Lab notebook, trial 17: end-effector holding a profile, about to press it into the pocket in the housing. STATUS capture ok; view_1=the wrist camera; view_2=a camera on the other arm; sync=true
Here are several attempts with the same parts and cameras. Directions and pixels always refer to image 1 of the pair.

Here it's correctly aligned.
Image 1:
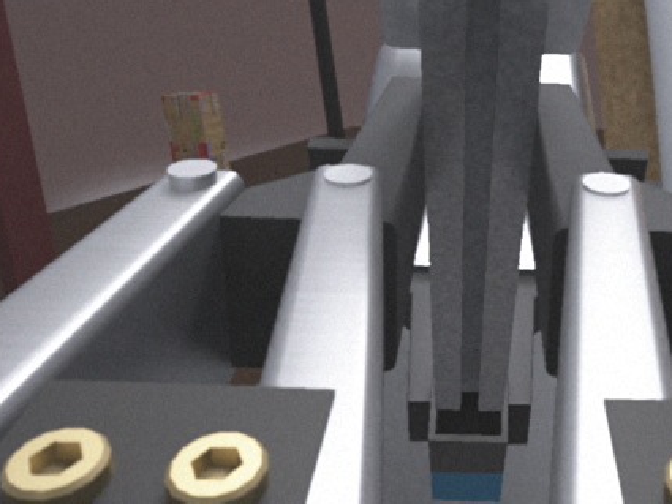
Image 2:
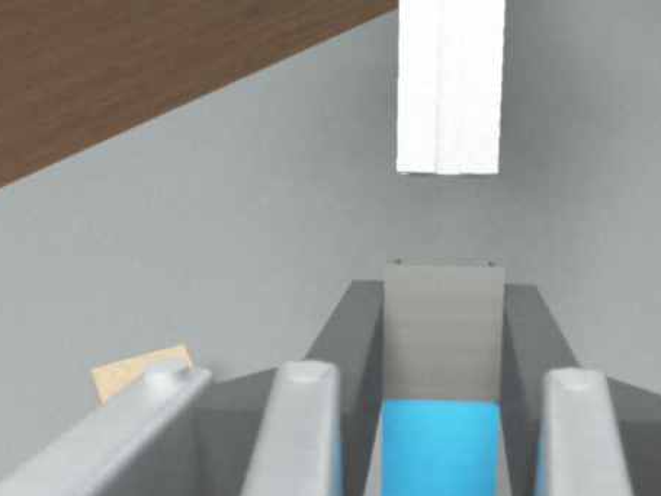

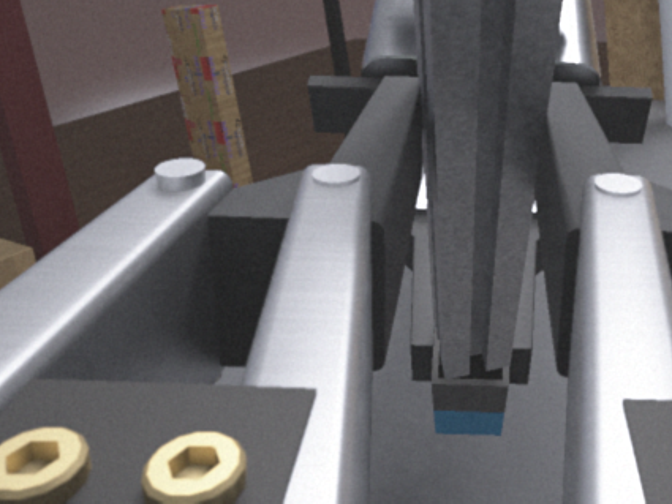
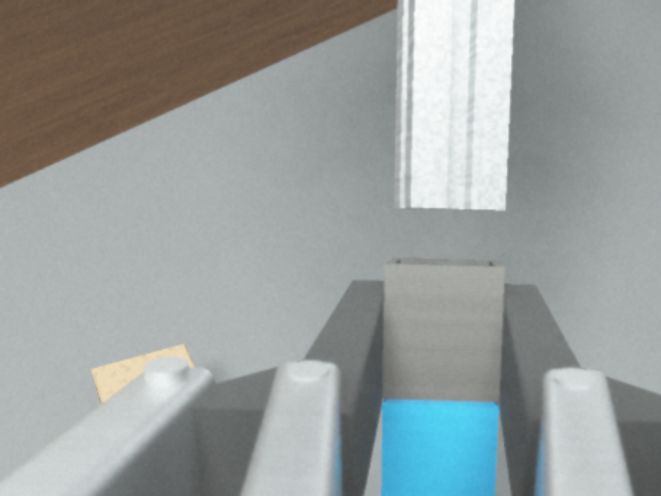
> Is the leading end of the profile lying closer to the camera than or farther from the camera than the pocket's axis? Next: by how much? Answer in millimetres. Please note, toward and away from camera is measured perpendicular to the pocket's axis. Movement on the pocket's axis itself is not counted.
1.7 mm closer

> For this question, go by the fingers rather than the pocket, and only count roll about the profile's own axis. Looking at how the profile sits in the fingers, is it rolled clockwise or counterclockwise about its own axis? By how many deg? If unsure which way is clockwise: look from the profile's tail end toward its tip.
14° counterclockwise

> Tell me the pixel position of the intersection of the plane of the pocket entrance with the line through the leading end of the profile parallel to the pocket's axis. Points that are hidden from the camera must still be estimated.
(470, 354)

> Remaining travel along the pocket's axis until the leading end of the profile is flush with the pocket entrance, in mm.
8.5 mm

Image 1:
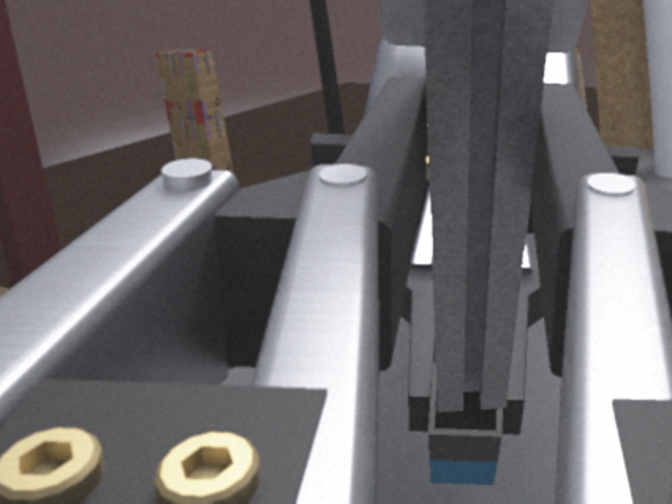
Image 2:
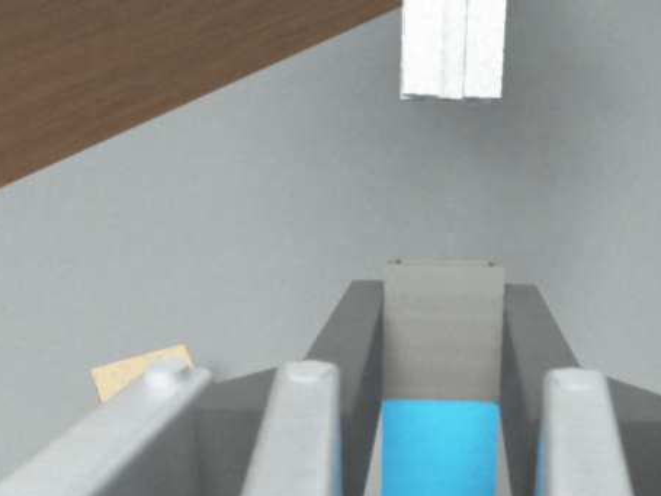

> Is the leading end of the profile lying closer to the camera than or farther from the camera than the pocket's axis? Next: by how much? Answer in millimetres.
4.7 mm closer

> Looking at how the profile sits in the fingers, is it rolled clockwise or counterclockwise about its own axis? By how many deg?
6° counterclockwise

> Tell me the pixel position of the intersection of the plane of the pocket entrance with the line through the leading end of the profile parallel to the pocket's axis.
(467, 417)

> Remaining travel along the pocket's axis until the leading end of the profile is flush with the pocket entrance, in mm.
26.1 mm

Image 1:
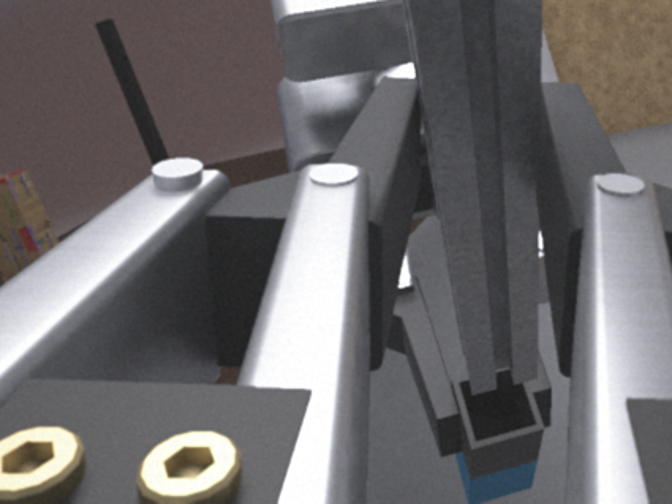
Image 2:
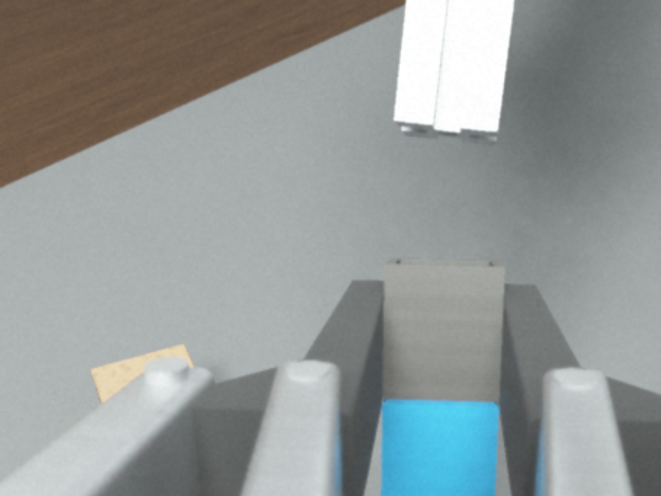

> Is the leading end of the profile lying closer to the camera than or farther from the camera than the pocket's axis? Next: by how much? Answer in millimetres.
2.6 mm farther

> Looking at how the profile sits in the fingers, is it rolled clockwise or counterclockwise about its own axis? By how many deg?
15° counterclockwise

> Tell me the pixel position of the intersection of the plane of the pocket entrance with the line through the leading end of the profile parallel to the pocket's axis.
(494, 392)

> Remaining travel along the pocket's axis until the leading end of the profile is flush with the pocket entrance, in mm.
20.0 mm

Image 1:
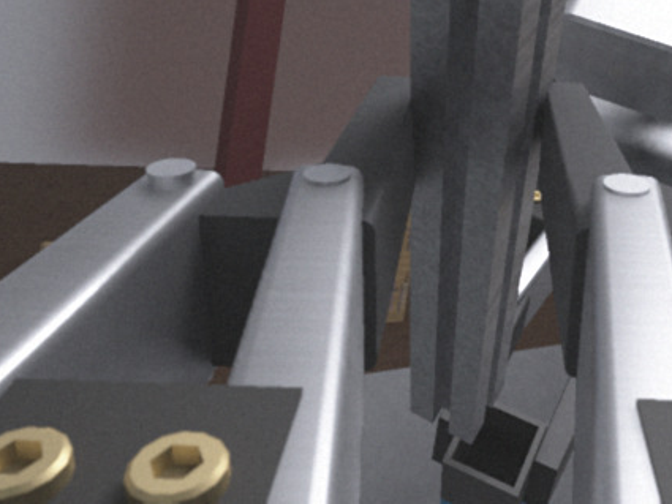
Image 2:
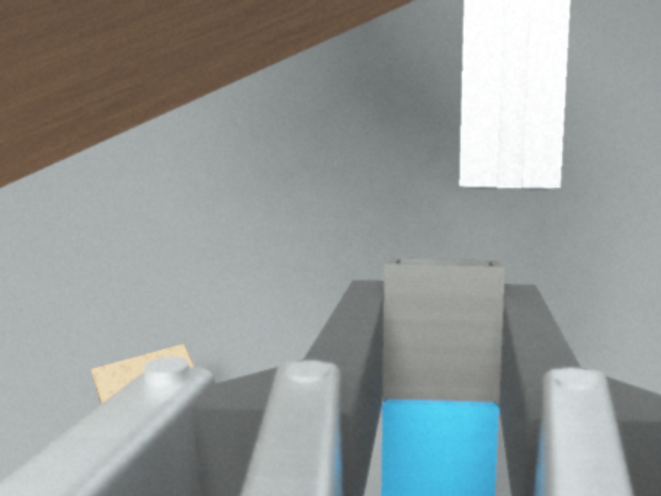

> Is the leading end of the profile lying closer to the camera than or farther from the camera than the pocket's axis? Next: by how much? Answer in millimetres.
3.2 mm farther

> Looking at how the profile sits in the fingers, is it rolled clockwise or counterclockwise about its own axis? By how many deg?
27° clockwise

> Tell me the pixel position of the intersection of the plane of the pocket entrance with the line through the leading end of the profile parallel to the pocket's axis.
(456, 424)

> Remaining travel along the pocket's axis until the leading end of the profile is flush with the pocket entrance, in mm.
12.0 mm
